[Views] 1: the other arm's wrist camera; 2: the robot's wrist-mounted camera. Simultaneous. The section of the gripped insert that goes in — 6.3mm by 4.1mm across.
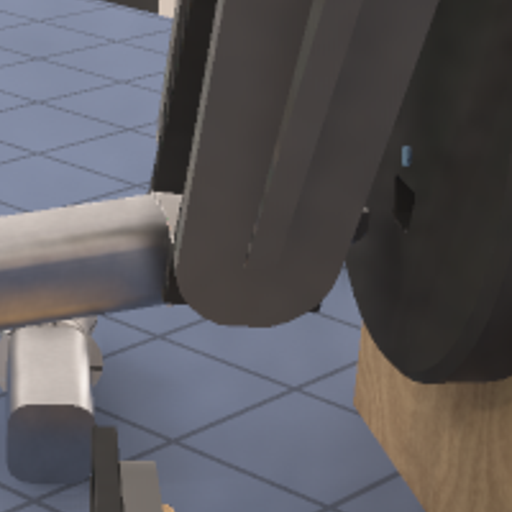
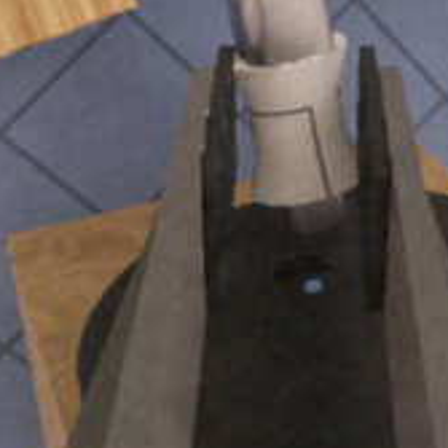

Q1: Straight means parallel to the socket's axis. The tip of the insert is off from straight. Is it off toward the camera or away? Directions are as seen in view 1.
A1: away
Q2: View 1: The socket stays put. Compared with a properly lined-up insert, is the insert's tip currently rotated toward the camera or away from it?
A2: The tip is rotated 2° away from the camera.
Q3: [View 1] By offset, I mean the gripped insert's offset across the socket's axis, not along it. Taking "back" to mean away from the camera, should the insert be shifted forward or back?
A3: forward
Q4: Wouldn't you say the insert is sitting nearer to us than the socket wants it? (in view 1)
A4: No
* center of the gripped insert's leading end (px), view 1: (362, 217)
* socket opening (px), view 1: (402, 204)
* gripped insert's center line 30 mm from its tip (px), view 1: (83, 260)
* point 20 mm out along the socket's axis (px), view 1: (211, 207)
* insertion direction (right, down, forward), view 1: [0.99, -0.04, 0.15]
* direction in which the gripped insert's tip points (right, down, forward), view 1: [0.97, -0.17, 0.16]
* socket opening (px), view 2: (297, 265)
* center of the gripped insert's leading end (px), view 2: (317, 226)
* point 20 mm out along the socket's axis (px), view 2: (286, 108)
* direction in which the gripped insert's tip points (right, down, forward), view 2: [0.17, 0.93, 0.34]
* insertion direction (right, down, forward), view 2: [0.05, 0.91, 0.41]
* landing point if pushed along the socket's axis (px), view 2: (319, 247)
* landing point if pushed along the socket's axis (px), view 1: (389, 217)
